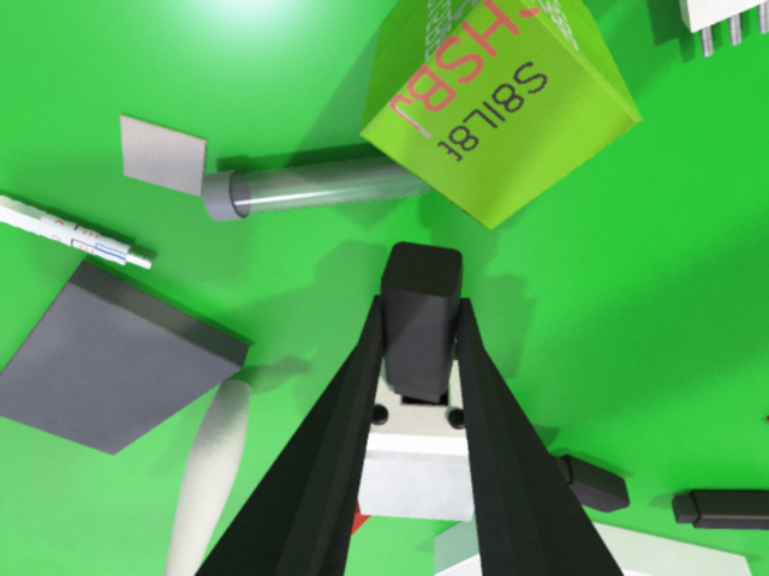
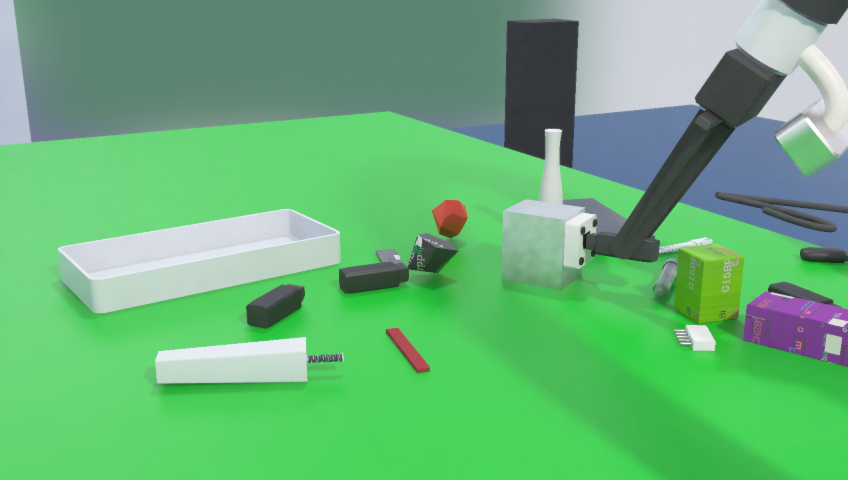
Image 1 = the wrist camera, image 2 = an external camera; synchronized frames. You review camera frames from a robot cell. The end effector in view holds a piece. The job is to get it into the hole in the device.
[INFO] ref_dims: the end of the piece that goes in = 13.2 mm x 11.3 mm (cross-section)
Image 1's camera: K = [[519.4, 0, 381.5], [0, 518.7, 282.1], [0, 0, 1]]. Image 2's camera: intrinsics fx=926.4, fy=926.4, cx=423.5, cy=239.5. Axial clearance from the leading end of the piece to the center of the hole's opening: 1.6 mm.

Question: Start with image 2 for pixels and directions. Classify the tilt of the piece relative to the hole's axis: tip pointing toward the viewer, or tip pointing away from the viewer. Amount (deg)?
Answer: 0°
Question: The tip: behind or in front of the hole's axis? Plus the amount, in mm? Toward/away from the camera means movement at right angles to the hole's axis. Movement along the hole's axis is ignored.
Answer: behind, 1.8 mm
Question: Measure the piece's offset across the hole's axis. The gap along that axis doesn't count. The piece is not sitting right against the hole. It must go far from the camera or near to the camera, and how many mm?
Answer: Near to the camera, by 1.8 mm.
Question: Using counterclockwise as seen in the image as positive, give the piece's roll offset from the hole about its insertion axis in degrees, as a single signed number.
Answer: -11
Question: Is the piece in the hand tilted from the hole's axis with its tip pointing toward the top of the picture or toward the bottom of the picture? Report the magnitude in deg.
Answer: 0°
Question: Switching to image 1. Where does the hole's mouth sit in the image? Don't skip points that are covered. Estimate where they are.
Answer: [425, 387]
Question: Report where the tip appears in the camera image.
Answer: [420, 382]
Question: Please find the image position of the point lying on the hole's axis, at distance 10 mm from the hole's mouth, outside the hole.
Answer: [426, 369]
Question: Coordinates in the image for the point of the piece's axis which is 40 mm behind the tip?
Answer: [421, 295]
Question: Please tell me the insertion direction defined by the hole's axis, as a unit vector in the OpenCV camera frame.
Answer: [0.04, 0.67, 0.74]
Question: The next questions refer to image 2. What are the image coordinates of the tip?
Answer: [589, 241]
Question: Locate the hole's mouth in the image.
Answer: [586, 240]
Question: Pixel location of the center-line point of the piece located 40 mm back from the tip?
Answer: [642, 249]
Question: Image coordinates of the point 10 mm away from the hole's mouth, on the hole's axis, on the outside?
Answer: [599, 242]
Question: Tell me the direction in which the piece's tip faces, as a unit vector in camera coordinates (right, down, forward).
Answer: [-0.85, -0.14, 0.50]
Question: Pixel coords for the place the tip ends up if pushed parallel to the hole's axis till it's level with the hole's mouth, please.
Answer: [587, 240]
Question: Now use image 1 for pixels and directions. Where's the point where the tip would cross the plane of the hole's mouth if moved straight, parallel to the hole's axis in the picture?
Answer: [420, 385]
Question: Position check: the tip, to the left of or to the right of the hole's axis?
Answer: left
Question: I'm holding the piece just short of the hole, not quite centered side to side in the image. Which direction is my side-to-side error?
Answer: Leftward.
